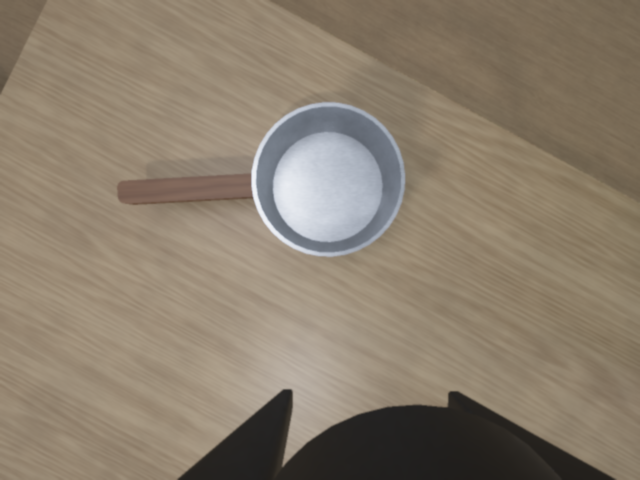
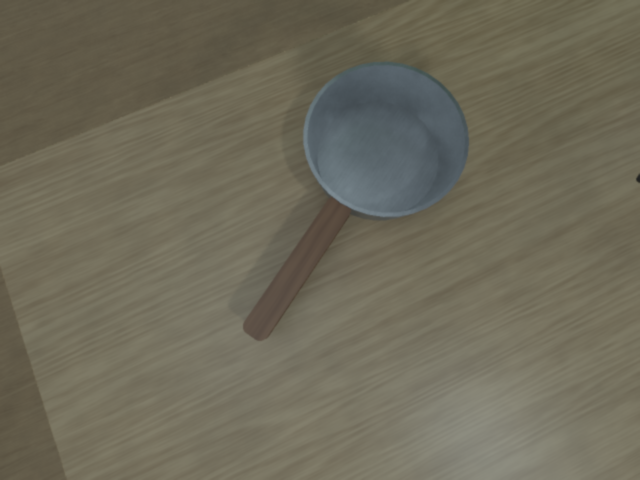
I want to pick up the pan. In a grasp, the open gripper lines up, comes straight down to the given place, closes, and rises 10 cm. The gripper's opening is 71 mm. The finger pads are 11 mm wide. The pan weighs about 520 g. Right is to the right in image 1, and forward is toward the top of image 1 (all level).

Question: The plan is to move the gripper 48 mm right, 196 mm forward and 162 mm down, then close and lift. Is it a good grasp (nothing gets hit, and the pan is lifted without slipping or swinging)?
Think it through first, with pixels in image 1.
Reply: Open fingertips: (358, 110) and (430, 110)
Their height above the table: 32 mm
Way in: a finger hits the pan at (355, 108).
Answer: No

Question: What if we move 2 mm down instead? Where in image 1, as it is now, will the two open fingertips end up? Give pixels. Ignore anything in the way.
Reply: (293, 397) and (445, 398)

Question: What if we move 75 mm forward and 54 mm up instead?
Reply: (270, 242) and (534, 244)

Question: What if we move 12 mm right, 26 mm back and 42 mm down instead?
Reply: (319, 402) and (437, 404)

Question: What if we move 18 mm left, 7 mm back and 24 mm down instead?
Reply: (264, 387) and (395, 388)

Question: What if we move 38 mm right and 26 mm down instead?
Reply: (367, 373) and (498, 374)

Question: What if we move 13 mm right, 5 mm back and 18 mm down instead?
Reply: (321, 389) and (458, 390)

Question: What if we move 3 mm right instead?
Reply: (299, 400) and (454, 401)

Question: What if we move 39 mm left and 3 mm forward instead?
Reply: (209, 393) and (363, 395)
